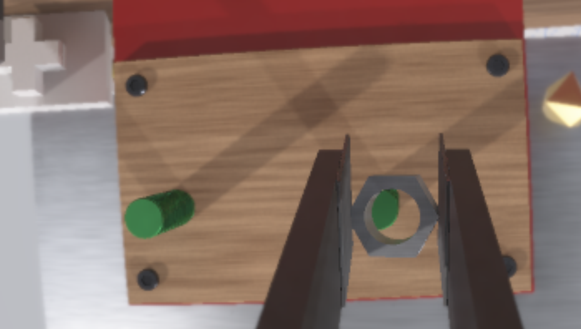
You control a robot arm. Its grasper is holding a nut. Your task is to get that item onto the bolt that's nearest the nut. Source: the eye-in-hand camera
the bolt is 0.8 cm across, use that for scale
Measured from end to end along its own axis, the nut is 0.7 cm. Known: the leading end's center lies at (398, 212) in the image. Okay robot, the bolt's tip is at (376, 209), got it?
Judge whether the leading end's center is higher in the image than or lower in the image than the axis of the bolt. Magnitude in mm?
0.4 mm higher
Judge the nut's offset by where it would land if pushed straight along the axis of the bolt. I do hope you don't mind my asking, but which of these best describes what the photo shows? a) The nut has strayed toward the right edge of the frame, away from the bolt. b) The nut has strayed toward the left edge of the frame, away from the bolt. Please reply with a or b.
a
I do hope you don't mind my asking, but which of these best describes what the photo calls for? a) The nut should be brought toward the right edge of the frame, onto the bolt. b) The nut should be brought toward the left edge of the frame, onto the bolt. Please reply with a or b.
b
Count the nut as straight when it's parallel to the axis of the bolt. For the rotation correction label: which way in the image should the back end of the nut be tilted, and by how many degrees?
Right, 8°
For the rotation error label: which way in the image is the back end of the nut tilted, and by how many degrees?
Left, 8°
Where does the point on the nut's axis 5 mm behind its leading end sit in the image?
(393, 215)
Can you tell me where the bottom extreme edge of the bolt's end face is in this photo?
(376, 230)
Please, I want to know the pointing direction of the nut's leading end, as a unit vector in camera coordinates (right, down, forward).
[0.17, -0.06, 0.98]
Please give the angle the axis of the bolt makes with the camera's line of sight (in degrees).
5
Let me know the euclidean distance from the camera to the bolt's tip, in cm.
14.4 cm
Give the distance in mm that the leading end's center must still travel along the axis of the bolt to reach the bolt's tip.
Unclear from nearly end-on: roughly 3 to 18 mm. A look from the side would help.
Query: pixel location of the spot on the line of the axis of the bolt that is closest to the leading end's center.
(374, 215)
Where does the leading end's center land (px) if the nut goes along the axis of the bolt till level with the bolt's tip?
(398, 207)
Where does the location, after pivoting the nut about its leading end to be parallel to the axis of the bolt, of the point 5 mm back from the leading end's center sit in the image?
(397, 215)
